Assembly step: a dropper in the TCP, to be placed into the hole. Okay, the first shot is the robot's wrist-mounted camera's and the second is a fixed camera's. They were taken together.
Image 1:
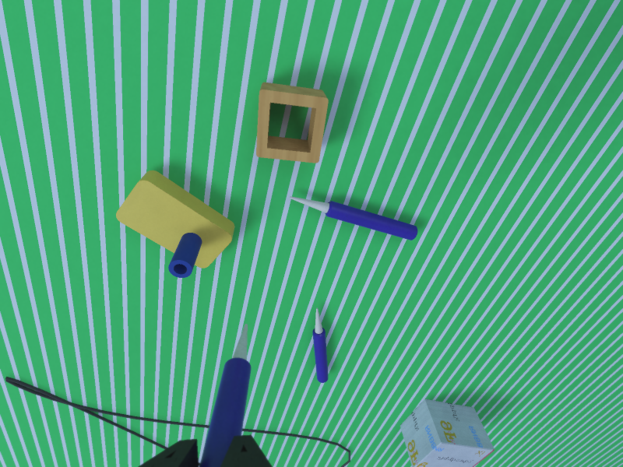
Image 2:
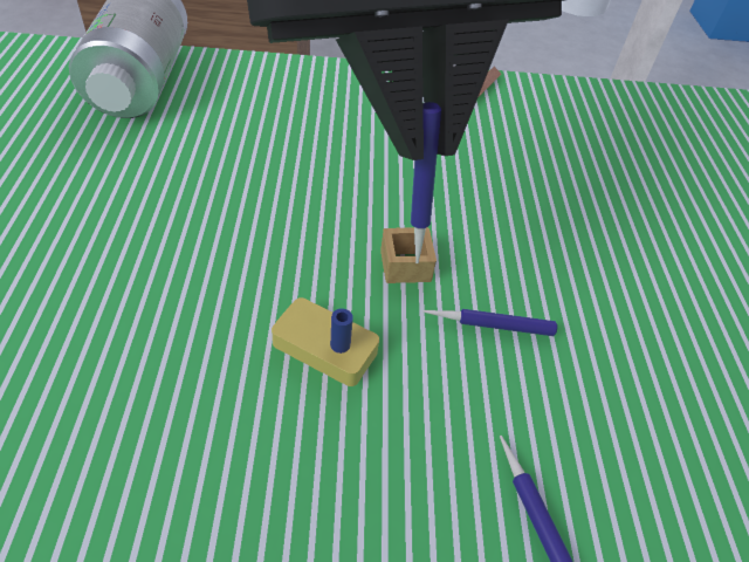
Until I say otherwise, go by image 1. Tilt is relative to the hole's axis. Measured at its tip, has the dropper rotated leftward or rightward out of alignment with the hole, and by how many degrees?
Rightward, 4.3°

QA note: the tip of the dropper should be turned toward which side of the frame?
Left

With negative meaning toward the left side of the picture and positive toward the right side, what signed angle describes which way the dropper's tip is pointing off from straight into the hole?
+4.3°

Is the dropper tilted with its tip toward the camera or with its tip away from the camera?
It's tilted 8.5° with its tip away from the camera.

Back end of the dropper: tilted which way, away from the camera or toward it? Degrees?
Toward the camera, 8.5°

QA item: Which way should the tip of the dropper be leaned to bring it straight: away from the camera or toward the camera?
The tip should be leaned 8.5° toward the camera.

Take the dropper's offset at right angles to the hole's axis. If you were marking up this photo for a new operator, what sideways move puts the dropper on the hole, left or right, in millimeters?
Left, 31.2 mm
